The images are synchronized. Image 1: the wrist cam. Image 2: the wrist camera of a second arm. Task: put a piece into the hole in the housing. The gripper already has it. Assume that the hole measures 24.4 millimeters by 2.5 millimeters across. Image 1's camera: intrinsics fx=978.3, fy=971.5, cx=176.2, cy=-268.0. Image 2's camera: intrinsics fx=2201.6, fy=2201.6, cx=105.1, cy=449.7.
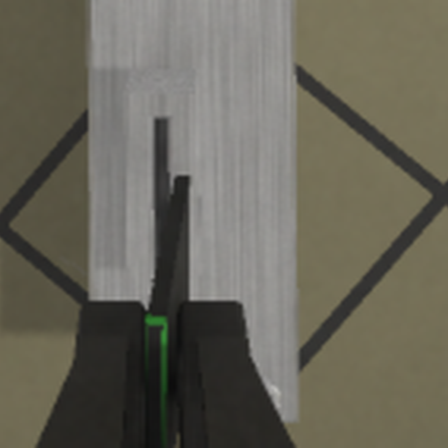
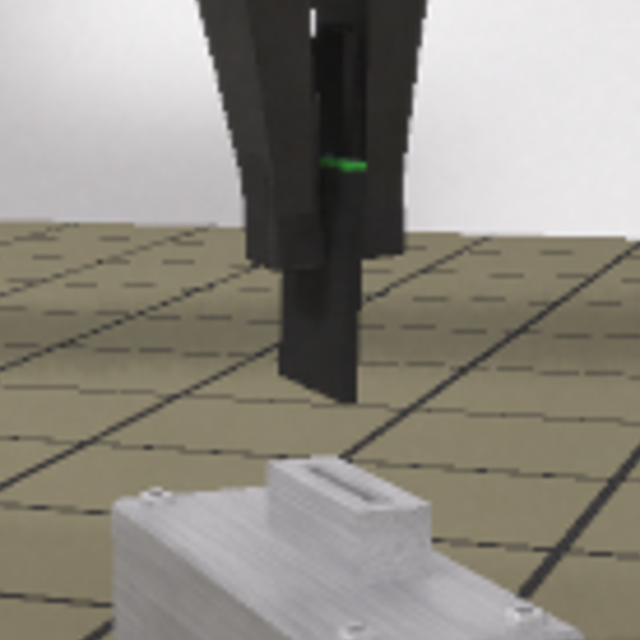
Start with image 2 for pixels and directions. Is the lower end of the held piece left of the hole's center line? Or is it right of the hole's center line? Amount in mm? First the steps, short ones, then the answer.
Leading end at [316, 389], hole at [345, 482]
Gap along the axis ≈ 13.0 mm
Pushed straight in, it lands at [315, 482]
Its miss has a component of 30.0 px left
Scale that way ≈ 7.24 px/mm
Offset = 30.0 / 7.24 = 4.1 mm
Answer: Left, 4.1 mm

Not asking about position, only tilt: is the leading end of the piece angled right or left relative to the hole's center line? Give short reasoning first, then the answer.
Leading end at [316, 389]
30 mm back along its center line: [324, 170]
If it were straight, that would be at [316, 171]
The difference has a component of 7.8 px right
At about 7.45 px/mm, that's 7.8 / 7.45 = 1.0 mm
Its tail end leans asin(1.0 / 30) = 2° that way, so its leading end points left
Answer: Left

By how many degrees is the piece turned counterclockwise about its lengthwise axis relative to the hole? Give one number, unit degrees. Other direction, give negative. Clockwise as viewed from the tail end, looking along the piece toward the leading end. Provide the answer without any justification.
-1

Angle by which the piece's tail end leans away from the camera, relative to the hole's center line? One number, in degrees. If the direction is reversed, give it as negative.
1
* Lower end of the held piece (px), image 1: [181, 260]
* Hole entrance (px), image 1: [161, 199]
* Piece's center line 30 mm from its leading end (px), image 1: [156, 419]
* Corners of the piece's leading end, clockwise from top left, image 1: [175, 174], [190, 175], [188, 345], [173, 344]
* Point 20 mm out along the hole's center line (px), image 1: [150, 275]
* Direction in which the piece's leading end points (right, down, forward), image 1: [0.10, -0.03, 0.99]
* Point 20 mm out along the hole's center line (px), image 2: [346, 340]
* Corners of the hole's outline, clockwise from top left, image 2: [304, 465], [320, 463], [390, 501], [373, 502]
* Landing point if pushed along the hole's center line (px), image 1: [186, 211]
